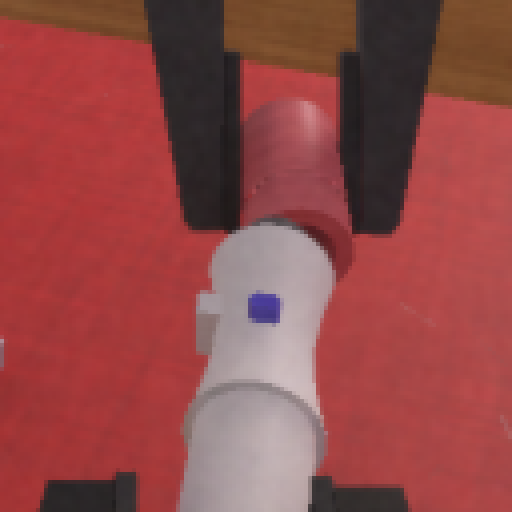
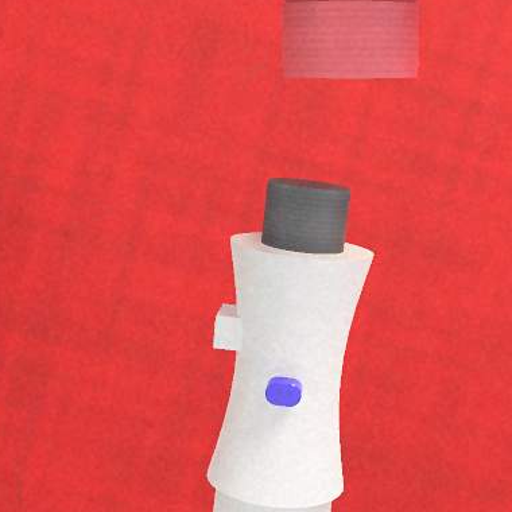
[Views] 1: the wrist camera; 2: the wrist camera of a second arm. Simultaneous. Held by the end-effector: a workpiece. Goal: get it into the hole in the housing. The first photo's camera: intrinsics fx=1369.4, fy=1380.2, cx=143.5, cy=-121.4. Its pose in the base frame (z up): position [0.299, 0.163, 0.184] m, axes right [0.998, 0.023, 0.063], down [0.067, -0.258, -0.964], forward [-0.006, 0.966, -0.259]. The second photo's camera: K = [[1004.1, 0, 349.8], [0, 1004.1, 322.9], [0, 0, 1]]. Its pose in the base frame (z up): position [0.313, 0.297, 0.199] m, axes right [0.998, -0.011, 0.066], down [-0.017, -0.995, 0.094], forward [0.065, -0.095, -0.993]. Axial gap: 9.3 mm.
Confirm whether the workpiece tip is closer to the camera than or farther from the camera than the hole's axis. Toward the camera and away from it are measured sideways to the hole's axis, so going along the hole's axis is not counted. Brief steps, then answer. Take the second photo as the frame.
The second photo: tip at (309, 183), hole at (350, 77)
The first photo: tip at (275, 242), hole at (299, 253)
Let g be the gap along the axis, d the offset away from the second photo's camera, and s the offset to the right in the second photo
s ≈ -3.9 mm
In the second photo it looks 9.4 mm out along the axis: 1.0 g - 0.02 d = 9.4
In the first photo it looks -1.3 mm out along the axis: 0.64 g + 0.76 d + 0.11 s = -1.3
Solving: g = 9.2 mm, d = -8.9 mm
=> closer

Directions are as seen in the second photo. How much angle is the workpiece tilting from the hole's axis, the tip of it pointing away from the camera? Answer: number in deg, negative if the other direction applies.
2

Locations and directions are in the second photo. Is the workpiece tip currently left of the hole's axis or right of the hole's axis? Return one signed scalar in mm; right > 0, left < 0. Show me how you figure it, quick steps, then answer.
Tip at (309, 183), hole at (350, 77)
Gap along the axis ≈ 9.3 mm
Pushed straight in, it lands at (308, 79)
Its miss has a component of 41.7 px left
Scale that way ≈ 10.73 px/mm
Offset = 41.7 / 10.73 = 3.9 mm
=> -3.9

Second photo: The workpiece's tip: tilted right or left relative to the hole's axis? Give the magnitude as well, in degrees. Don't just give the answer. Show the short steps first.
Tip at (309, 183)
30 mm back along its center line: (274, 489)
If it were straight, that would be at (312, 488)
The difference has a component of 37.8 px left
At about 10.17 px/mm, that's 37.8 / 10.17 = 3.7 mm
Its back end leans asin(3.7 / 30) = 7° that way, so its tip points right
=> 7° right
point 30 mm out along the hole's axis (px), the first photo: (320, 450)
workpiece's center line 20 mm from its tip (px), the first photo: (261, 369)
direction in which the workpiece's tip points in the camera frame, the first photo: [0.16, -0.38, 0.91]
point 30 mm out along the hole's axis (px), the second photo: (350, 371)
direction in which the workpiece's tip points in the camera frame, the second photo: [0.12, -0.97, -0.23]
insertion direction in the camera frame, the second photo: [0.00, -0.97, -0.25]
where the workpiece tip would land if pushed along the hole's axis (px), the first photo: (271, 191)

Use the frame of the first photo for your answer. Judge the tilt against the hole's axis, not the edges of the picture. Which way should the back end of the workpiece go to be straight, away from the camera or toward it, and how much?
Away from the camera, 2 degrees.

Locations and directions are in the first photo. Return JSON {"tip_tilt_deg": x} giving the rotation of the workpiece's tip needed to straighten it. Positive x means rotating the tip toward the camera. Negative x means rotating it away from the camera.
{"tip_tilt_deg": 2}
